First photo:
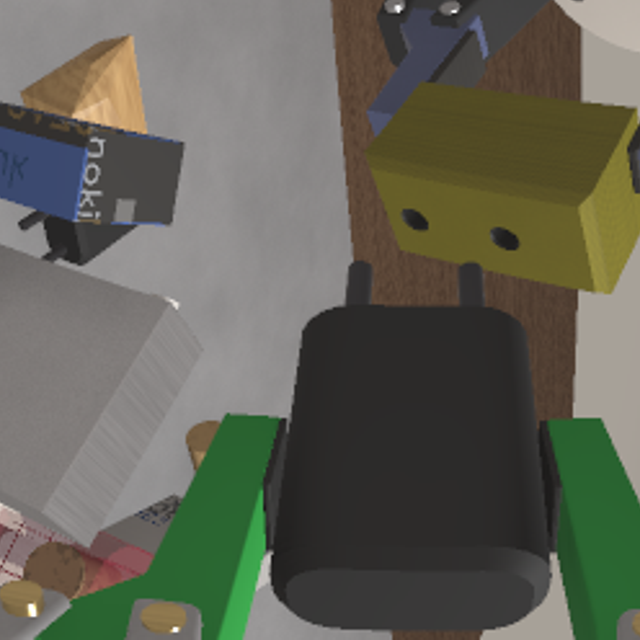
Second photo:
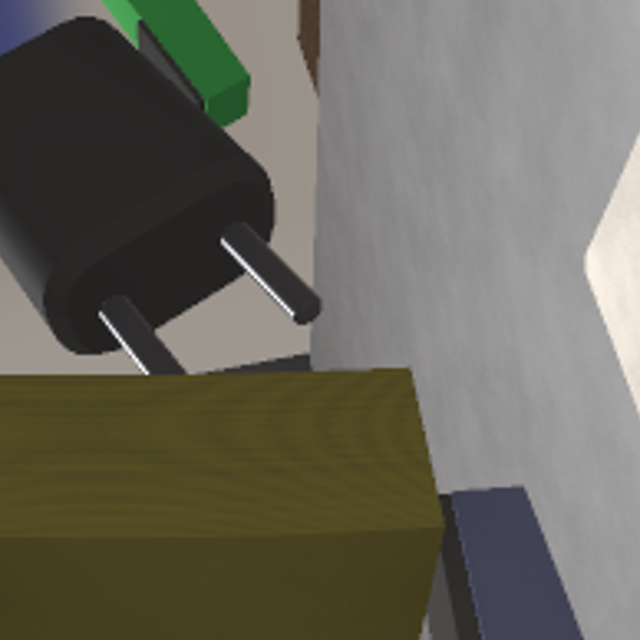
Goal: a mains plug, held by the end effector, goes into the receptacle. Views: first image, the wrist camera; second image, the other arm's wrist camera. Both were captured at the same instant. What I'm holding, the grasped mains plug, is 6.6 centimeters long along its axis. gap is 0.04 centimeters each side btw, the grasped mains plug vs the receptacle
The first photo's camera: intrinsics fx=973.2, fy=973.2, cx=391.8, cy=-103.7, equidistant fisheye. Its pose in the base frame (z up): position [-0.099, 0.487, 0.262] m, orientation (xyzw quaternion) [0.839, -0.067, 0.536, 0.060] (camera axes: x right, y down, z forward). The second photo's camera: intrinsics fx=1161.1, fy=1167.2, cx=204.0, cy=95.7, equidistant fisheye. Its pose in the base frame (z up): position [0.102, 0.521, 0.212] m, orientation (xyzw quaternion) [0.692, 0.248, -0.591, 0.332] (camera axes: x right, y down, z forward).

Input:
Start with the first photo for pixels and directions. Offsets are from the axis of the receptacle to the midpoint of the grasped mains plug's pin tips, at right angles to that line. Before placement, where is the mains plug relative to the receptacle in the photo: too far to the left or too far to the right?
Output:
It's too far to the left.
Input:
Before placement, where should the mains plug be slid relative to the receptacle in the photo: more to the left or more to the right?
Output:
It should be slid more to the right.
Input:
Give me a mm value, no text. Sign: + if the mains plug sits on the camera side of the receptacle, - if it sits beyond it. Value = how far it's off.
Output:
1.5
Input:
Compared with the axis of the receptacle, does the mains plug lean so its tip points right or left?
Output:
Left
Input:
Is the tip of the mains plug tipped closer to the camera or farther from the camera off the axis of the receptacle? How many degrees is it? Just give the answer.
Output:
21° farther
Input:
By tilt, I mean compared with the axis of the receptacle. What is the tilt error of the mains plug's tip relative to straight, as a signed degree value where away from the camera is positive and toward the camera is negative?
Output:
+21°
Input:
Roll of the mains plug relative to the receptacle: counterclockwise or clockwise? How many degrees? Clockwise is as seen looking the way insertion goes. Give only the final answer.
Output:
14° clockwise
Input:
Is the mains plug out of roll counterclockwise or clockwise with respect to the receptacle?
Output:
Clockwise
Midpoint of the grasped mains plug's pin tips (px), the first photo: (415, 268)
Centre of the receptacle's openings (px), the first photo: (458, 229)
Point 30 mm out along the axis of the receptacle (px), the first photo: (374, 351)
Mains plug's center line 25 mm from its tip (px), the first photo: (413, 375)
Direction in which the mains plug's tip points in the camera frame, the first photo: [0.03, -0.36, 0.93]
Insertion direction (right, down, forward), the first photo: [0.50, -0.47, 0.73]
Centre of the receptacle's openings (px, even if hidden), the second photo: (242, 446)
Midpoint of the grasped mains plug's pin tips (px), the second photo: (247, 354)
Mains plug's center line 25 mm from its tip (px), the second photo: (147, 239)
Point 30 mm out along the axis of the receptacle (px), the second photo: (233, 282)
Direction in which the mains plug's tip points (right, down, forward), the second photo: [0.52, 0.48, -0.71]
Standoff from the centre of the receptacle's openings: 12.9 mm
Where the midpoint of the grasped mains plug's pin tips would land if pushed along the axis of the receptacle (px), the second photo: (253, 431)
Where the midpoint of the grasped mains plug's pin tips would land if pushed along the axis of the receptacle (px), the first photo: (450, 218)
